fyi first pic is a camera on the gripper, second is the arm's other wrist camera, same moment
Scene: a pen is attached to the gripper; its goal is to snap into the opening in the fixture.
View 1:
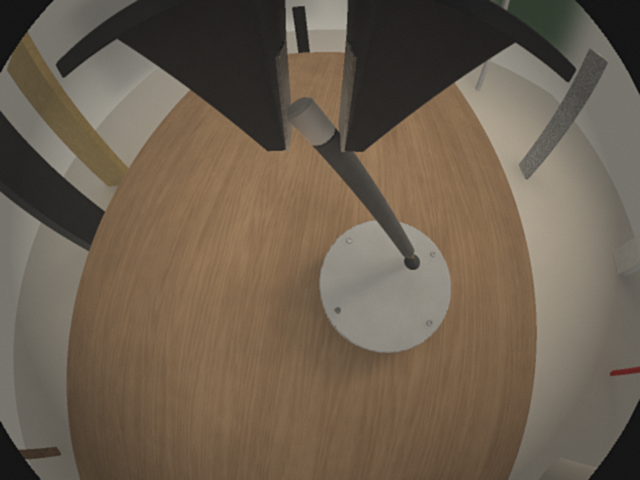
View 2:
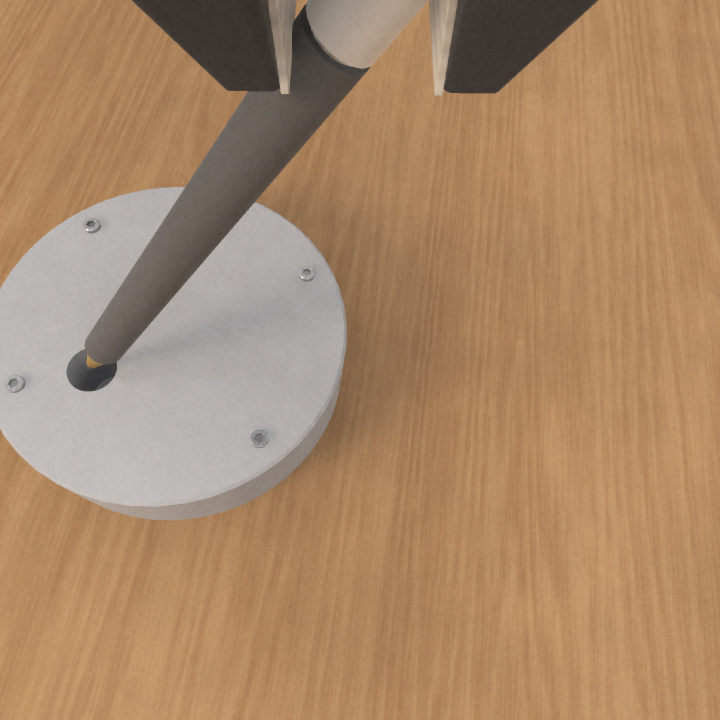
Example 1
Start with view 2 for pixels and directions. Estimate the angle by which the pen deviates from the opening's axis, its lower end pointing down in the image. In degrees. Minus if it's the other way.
-1
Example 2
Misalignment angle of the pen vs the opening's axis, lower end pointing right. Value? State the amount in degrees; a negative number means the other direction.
-30
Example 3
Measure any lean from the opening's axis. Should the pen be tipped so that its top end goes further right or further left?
left
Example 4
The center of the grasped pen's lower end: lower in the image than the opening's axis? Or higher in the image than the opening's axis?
lower
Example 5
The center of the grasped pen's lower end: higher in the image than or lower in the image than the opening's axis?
lower
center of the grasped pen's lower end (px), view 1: (413, 259)
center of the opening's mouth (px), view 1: (412, 261)
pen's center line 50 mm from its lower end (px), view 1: (395, 231)
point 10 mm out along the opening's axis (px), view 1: (416, 256)
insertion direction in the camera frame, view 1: [0.08, 0.39, 0.92]
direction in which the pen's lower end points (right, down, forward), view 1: [0.57, 0.35, 0.75]
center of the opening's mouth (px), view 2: (92, 368)
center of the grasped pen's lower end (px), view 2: (88, 368)
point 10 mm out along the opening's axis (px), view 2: (78, 353)
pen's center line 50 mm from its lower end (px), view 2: (143, 294)
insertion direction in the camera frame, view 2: [-0.09, 0.40, 0.91]
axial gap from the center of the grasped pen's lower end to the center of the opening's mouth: 2.4 mm
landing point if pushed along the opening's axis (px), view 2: (91, 371)
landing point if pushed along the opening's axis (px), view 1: (412, 260)
